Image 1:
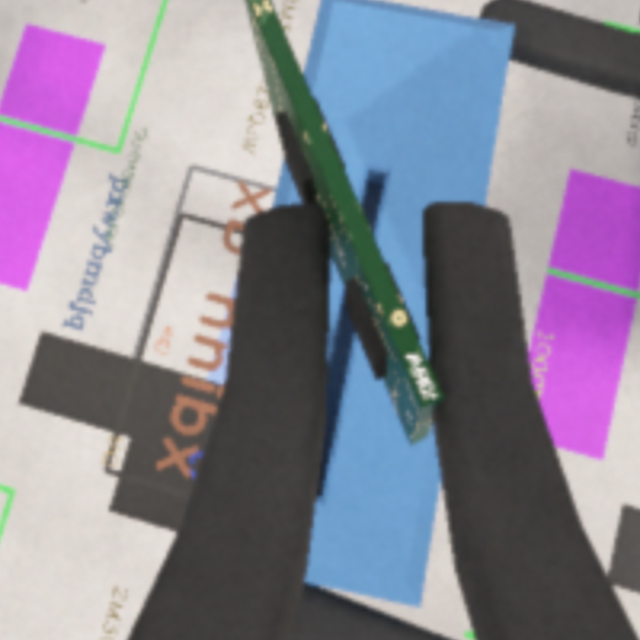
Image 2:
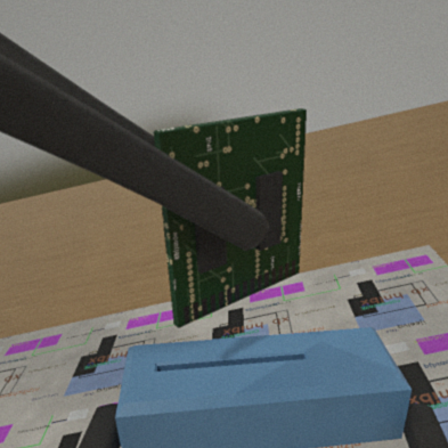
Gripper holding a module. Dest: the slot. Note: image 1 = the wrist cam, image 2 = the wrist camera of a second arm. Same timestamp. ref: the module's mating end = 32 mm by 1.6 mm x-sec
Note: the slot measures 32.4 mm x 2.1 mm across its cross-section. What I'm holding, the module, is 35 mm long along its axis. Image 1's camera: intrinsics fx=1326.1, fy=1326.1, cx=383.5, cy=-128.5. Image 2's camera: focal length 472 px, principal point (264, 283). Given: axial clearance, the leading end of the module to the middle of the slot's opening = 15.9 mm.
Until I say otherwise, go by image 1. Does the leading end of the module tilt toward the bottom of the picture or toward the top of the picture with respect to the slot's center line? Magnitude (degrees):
0 degrees

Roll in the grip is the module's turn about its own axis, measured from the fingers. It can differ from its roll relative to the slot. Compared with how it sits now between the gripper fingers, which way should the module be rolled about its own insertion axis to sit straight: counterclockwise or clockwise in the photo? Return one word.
clockwise

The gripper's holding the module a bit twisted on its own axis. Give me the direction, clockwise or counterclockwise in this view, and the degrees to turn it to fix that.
Clockwise, 23°

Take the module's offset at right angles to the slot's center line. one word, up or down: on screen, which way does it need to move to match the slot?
down

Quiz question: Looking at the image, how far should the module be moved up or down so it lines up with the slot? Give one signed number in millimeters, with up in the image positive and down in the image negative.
-2 mm

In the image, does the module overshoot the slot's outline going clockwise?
No.

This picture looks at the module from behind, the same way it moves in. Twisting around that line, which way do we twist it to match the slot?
Clockwise.
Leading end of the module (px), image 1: (346, 270)
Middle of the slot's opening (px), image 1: (345, 324)
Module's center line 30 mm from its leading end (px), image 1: (336, 192)
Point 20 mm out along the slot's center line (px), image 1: (340, 289)
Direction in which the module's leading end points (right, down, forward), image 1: [0.00, 0.46, 0.89]
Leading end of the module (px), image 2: (242, 297)
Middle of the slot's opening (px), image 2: (232, 360)
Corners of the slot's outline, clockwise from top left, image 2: (157, 364), (304, 352), (306, 357), (156, 370)
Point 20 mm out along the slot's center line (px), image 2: (229, 280)
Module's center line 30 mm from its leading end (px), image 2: (239, 147)
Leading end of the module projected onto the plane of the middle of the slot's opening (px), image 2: (243, 359)
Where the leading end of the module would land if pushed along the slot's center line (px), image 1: (350, 299)

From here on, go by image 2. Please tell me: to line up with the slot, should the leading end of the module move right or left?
Left

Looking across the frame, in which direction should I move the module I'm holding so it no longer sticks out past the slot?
To the left.
